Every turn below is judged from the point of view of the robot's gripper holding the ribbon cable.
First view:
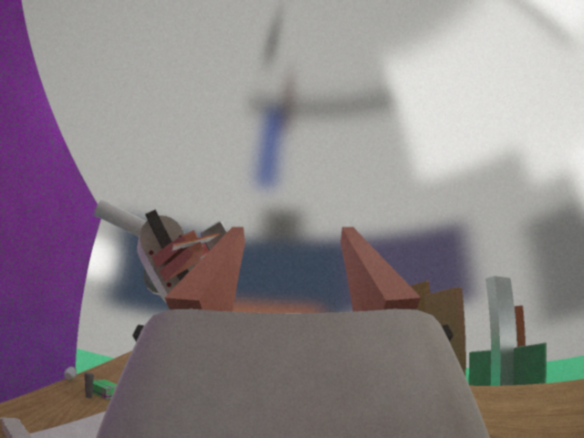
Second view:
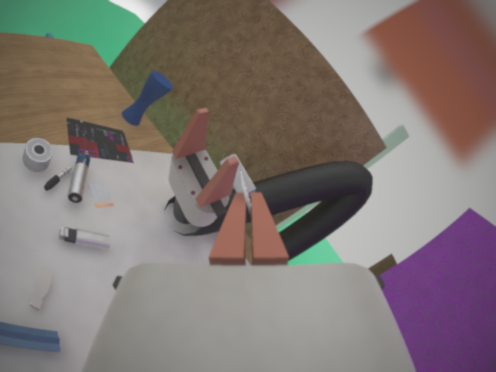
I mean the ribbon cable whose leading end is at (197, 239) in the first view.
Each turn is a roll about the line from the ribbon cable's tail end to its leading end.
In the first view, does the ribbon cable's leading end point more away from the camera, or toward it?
Toward

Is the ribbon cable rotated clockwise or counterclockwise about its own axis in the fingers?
Counterclockwise
